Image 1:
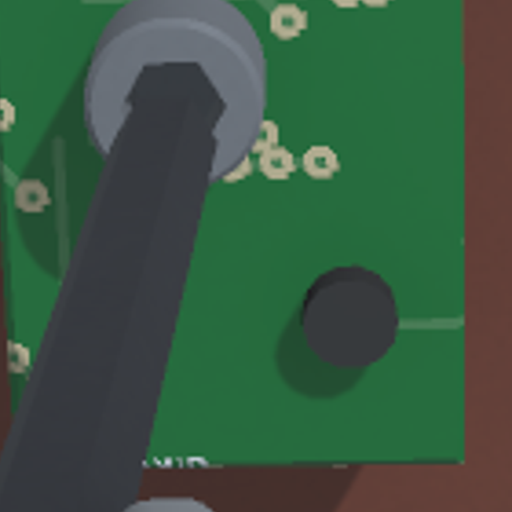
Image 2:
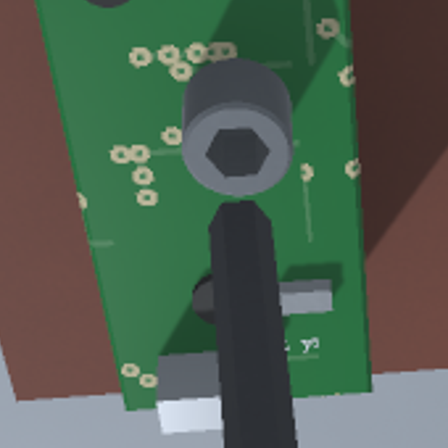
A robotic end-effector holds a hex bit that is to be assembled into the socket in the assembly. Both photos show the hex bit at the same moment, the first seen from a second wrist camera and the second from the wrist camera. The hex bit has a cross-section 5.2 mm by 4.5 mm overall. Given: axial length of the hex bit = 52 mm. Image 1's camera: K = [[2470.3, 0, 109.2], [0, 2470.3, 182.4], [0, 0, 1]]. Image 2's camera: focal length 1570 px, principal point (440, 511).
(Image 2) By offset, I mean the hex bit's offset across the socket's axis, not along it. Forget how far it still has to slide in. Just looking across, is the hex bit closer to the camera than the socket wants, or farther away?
farther away
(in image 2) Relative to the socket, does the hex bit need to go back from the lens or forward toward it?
Forward toward the lens, 0.8 mm.
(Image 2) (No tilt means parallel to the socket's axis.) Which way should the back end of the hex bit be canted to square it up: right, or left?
It should be canted left.
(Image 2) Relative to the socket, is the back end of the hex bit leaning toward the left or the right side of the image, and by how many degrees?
Toward the right side, 2.5 degrees
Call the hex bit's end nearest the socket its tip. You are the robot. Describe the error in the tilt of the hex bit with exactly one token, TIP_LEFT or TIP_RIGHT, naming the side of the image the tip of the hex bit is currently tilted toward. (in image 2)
TIP_LEFT
